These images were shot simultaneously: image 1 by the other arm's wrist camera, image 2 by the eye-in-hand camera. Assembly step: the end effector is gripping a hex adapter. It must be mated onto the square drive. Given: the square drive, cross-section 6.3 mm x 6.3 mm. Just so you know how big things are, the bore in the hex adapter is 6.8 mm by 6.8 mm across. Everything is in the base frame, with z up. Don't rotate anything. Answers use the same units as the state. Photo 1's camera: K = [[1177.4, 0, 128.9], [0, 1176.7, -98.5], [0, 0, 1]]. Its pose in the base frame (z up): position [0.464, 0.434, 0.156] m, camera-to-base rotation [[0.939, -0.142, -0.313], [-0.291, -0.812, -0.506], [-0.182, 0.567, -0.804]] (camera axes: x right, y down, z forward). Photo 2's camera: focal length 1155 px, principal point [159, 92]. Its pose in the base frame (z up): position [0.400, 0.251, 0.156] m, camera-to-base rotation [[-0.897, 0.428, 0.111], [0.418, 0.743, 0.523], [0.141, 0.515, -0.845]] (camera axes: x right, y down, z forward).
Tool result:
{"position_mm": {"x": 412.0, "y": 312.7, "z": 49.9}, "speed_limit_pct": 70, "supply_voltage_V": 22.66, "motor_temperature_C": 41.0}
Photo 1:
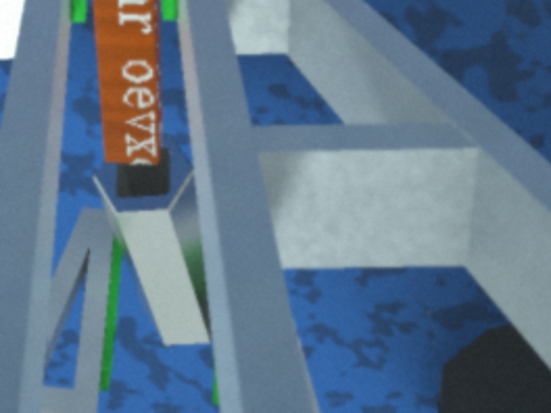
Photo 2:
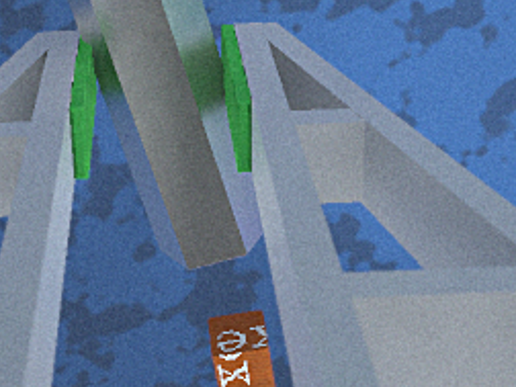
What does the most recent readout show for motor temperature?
41.0 C
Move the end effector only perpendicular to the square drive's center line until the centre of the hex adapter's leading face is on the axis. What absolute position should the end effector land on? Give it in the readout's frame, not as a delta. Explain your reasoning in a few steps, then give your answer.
Now at {"x": 412.0, "y": 312.7, "z": 49.9}
Move by {"x": -0.1, "y": -0.2, "z": 4.2}
x: 412.0 - 0.1 = 411.9
y: 312.7 - 0.2 = 312.5
z: 49.9 + 4.2 = 54.1
Answer: {"x": 411.9, "y": 312.5, "z": 54.1}
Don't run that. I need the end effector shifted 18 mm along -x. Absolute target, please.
{"x": 394.0, "y": 312.7, "z": 49.9}
